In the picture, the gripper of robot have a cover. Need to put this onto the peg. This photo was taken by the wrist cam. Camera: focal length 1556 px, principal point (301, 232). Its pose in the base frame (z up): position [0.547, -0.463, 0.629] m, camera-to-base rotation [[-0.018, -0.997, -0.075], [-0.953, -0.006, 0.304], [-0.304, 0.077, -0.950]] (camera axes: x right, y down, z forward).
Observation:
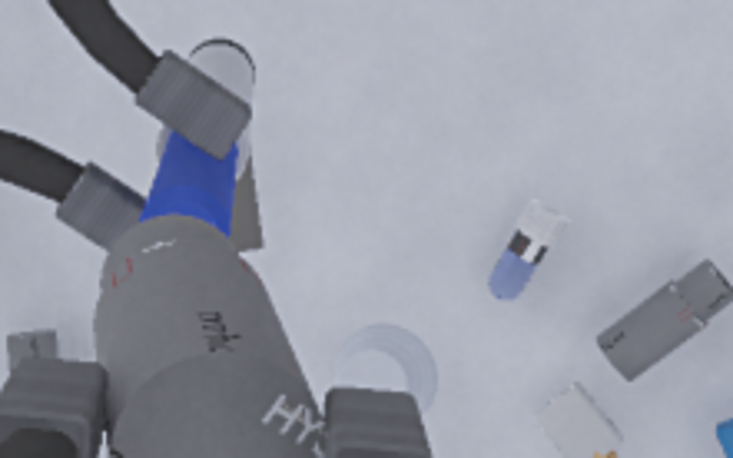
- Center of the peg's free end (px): (183, 233)
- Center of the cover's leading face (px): (172, 282)
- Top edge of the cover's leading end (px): (171, 214)
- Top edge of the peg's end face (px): (182, 200)
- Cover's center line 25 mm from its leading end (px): (192, 355)
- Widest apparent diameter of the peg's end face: 67 px
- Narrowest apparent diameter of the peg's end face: 65 px
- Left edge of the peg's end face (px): (149, 233)
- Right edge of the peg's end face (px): (217, 232)
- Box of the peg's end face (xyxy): [150, 200, 217, 265]
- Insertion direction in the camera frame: [-0.02, -0.24, 0.97]
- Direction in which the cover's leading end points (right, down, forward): [-0.17, -0.30, 0.94]
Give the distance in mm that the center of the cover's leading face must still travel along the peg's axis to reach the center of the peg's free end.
Can't tell exactly when looking along the axis: about 17 to 41 mm. A look from the side would settle it.
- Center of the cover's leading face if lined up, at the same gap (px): (171, 287)
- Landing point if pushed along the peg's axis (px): (184, 228)
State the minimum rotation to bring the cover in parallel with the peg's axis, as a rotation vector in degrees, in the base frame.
[-8, 4, 0]
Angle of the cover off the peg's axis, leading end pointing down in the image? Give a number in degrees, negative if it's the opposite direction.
-4
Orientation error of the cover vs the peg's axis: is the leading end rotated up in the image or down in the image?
Up
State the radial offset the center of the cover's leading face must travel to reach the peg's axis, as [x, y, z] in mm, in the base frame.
[-0.6, 0.2, 0.0]
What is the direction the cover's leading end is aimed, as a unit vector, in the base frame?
[0.23, 0.45, -0.86]
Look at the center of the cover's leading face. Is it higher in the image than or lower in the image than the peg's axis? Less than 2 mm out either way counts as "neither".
neither
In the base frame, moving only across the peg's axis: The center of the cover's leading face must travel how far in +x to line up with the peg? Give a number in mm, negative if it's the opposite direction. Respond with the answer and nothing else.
-0.6
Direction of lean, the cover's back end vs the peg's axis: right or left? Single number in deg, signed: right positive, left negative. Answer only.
9
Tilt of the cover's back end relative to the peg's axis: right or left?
Right
